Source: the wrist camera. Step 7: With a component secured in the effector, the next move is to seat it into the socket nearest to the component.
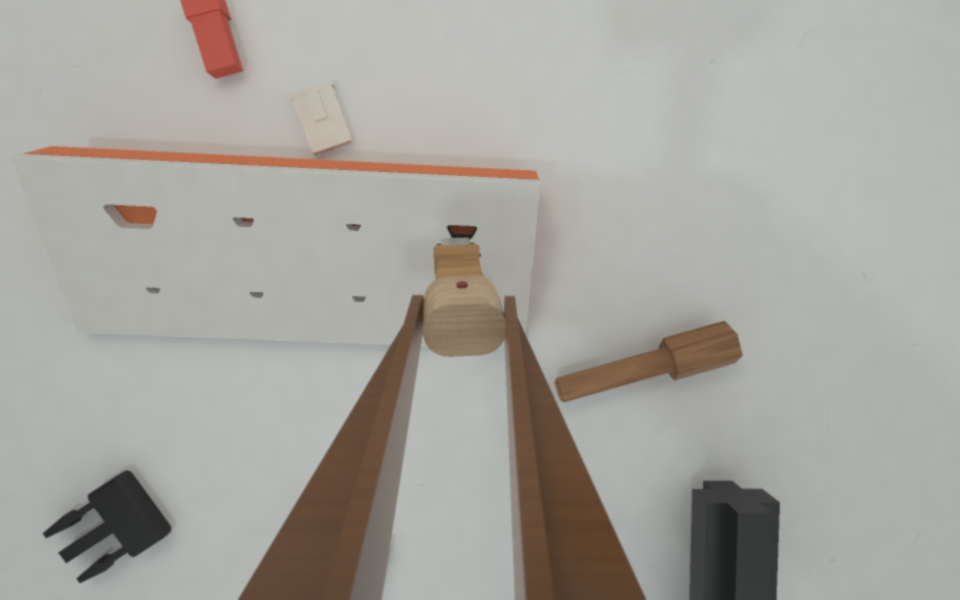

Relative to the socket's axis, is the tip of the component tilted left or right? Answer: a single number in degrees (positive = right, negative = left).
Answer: -5

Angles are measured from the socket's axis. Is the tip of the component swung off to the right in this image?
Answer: No.

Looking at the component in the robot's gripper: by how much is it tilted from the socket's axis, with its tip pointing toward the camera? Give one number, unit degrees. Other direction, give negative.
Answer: -3

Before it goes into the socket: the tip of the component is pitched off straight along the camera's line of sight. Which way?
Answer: Away from the lens

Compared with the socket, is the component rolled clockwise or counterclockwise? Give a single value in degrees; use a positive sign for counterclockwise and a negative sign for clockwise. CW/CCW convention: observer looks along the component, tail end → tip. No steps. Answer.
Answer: 3
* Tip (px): [454, 243]
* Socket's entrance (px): [461, 232]
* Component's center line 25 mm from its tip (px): [457, 266]
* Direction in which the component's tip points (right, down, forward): [-0.10, -0.43, 0.90]
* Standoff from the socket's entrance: 12 mm
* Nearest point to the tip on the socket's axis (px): [460, 243]
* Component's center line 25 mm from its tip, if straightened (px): [451, 269]
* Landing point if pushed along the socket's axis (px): [456, 232]
